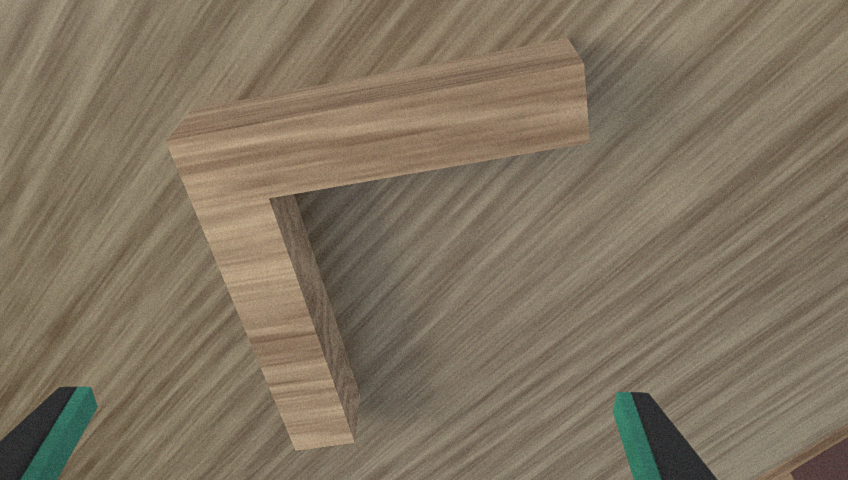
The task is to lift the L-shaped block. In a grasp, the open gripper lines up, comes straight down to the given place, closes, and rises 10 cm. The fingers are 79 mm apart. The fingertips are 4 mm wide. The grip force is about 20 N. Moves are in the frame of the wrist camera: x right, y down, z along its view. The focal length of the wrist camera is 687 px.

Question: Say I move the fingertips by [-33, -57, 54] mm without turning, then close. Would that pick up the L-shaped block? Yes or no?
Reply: No

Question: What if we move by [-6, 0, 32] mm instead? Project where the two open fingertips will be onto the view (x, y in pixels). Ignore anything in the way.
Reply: [141, 359] and [538, 363]

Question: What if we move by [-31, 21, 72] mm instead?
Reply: [110, 412] and [417, 415]
